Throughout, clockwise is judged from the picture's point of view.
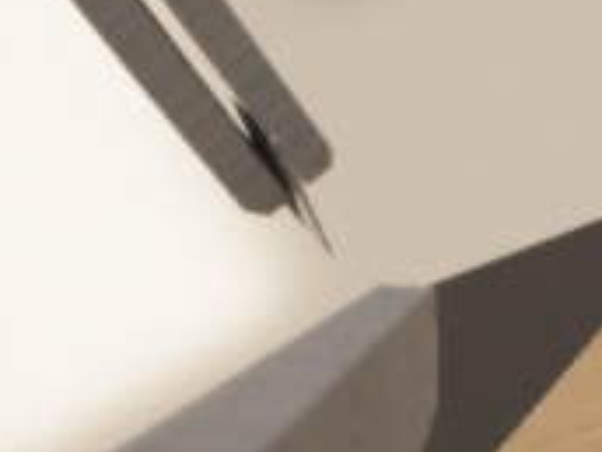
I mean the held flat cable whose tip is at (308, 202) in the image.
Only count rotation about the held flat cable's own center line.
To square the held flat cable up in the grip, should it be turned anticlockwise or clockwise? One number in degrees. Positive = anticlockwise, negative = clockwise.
13
